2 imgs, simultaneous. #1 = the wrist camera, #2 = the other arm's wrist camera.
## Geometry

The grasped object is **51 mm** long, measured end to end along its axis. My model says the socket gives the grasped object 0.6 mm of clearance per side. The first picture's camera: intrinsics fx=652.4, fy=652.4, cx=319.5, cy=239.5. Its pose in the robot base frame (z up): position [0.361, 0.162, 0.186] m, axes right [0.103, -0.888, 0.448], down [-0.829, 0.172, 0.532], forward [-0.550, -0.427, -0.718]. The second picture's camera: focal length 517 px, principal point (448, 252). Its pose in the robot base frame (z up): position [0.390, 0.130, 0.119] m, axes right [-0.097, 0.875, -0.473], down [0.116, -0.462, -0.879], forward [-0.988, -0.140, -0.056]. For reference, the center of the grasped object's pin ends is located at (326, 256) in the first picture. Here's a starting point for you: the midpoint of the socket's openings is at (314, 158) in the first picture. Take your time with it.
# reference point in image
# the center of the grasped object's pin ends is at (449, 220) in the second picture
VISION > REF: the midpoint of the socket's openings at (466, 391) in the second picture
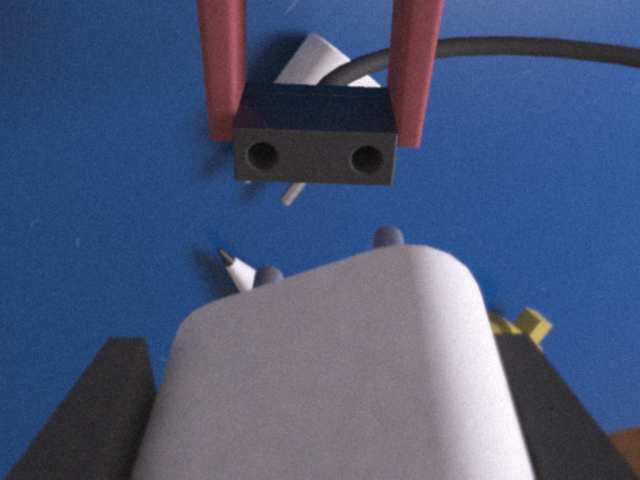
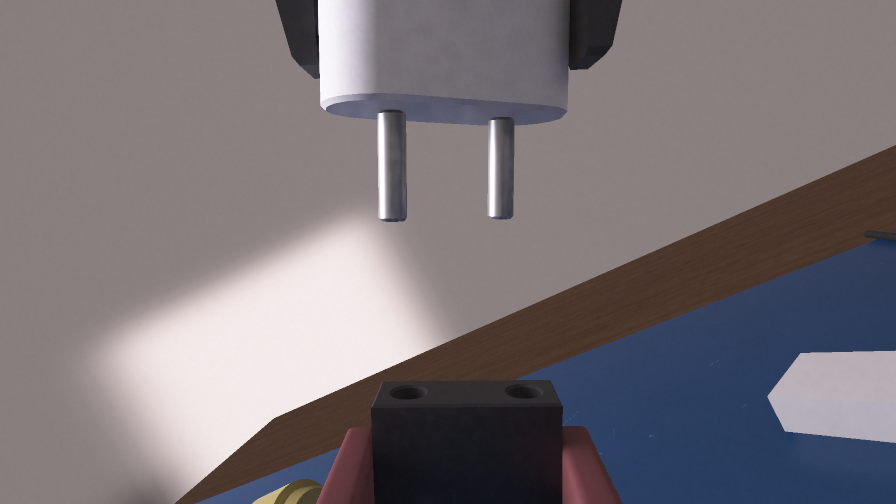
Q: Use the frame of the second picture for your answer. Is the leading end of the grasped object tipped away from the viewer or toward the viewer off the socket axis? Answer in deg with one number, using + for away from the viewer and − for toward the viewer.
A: 0
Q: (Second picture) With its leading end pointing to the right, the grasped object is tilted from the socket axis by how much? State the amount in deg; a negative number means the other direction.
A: -1
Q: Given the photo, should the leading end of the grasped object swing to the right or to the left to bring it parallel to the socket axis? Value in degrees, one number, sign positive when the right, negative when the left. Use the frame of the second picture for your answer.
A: 1
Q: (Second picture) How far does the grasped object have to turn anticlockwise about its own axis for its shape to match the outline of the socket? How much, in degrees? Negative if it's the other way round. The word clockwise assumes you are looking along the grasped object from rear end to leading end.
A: -25
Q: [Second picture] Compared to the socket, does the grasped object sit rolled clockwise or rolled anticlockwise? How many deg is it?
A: 25 degrees anticlockwise
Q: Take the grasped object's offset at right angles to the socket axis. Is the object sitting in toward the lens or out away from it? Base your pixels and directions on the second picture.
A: out
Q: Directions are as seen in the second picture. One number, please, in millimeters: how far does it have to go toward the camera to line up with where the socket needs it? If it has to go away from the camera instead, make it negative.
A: +2.0 mm
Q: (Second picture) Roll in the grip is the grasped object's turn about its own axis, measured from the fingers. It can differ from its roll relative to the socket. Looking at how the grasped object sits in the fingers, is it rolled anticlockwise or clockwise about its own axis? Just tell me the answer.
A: Anticlockwise
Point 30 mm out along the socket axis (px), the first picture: (311, 251)
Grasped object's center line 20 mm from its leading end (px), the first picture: (323, 350)
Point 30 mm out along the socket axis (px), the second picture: (462, 209)
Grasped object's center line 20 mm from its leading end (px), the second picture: (449, 93)
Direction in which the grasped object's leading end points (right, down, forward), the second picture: [0.00, 0.99, 0.11]
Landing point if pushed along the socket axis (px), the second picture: (452, 387)
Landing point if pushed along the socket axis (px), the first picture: (326, 168)
